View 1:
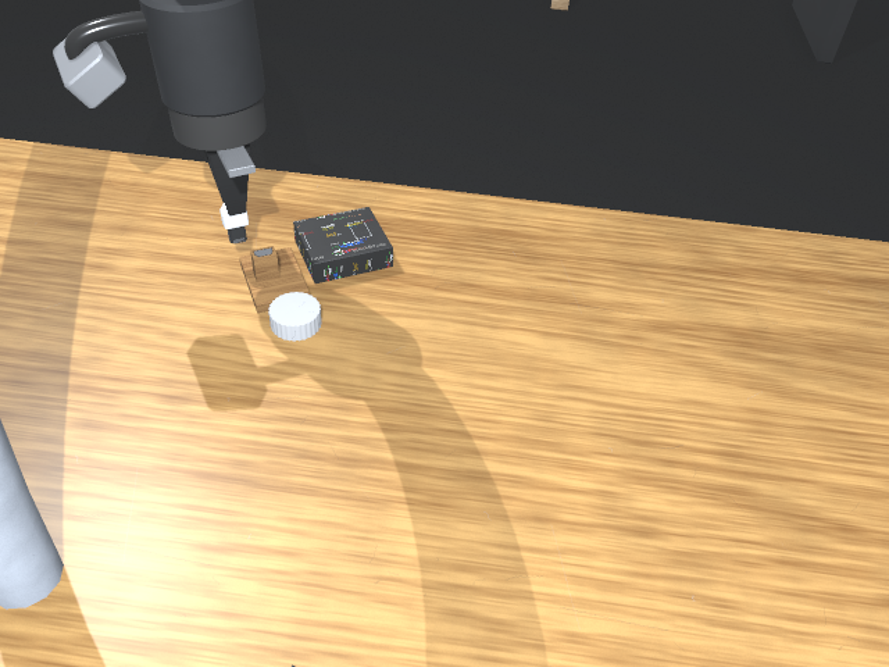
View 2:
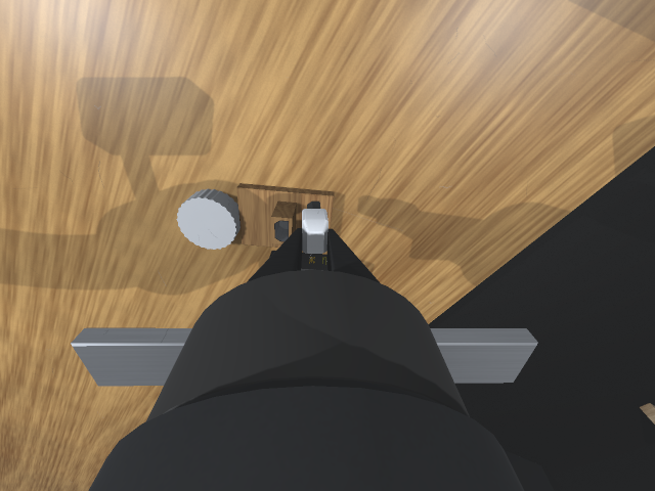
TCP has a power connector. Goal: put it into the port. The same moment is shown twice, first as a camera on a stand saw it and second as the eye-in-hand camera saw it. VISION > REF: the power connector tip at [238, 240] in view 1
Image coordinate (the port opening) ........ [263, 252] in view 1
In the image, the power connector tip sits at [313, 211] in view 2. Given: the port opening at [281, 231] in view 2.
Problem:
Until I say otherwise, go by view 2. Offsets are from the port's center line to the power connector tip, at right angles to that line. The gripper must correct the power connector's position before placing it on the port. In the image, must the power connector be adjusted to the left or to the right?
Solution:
To the left

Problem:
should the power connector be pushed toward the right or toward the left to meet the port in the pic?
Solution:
toward the left

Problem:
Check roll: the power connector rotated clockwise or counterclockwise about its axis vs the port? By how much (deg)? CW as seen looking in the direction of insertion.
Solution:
Counterclockwise, 3°

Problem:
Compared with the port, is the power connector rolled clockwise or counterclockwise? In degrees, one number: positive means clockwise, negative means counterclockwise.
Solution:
-3

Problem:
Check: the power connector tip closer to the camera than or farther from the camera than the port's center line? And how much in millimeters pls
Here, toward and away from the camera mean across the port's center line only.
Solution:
Closer, 19.5 mm

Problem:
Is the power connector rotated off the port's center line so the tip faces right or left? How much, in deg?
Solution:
Left, 5°

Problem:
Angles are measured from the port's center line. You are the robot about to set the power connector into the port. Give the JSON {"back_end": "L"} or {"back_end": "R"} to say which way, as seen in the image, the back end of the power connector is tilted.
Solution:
{"back_end": "R"}
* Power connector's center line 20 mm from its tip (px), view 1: [235, 219]
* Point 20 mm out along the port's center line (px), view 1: [261, 233]
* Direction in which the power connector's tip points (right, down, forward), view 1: [-0.01, 0.77, 0.63]
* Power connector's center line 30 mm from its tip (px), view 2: [315, 237]
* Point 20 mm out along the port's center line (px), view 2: [275, 248]
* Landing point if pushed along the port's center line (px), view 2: [313, 210]
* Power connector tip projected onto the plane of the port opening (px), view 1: [238, 242]

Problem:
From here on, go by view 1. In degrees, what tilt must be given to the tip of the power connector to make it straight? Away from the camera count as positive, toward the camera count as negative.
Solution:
+5°
